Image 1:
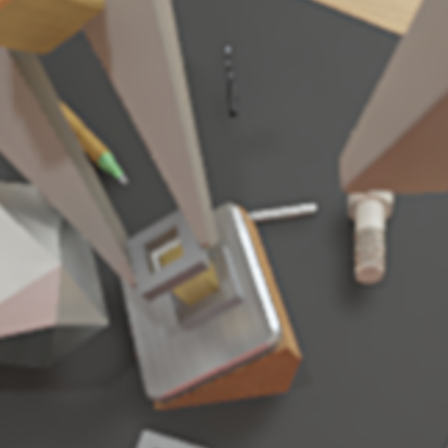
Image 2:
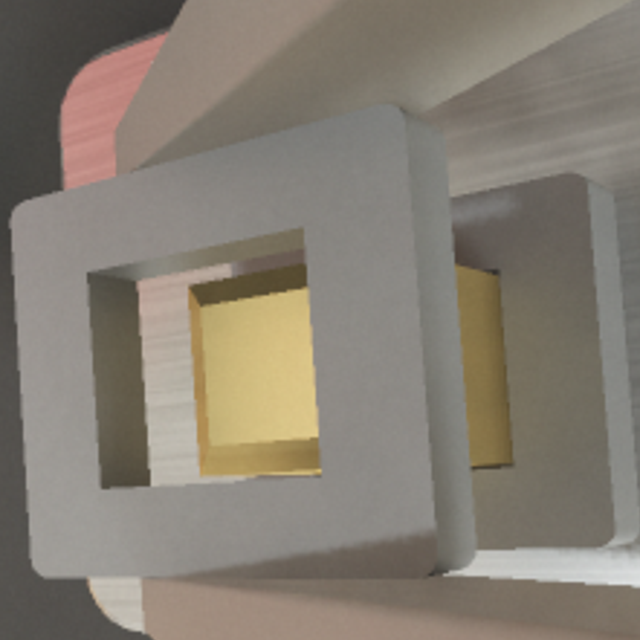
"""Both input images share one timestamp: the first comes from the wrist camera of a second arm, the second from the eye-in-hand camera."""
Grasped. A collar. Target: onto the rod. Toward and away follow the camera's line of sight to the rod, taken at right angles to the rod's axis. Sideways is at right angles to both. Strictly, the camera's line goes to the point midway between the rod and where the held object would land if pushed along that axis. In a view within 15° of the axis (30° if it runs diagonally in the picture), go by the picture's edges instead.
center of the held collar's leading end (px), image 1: [172, 258]
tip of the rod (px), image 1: [173, 258]
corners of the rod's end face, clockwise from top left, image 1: [159, 255], [181, 242], [187, 262], [165, 275]
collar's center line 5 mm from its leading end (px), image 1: [164, 251]
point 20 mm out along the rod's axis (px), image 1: [143, 231]
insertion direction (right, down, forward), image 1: [0.56, 0.34, 0.76]
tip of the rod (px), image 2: [272, 367]
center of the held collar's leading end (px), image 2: [243, 371]
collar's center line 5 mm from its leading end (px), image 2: [205, 367]
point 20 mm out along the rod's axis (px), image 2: [93, 350]
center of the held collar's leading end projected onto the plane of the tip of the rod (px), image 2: [256, 372]
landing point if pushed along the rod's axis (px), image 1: [174, 261]

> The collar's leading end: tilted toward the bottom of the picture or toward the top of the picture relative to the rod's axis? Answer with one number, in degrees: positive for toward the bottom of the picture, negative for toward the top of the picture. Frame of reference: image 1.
+0.9

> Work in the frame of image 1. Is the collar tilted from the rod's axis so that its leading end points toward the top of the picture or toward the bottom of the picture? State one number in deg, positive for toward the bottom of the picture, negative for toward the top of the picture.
+0.9

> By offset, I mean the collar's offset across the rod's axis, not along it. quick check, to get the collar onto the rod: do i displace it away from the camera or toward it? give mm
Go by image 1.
away from the camera, 1 mm

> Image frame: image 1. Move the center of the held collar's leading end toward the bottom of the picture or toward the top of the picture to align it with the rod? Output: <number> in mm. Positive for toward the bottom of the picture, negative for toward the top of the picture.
0

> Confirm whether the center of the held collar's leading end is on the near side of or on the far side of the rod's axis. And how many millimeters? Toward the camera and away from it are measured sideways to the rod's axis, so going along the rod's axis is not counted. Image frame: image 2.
1 mm to the far side
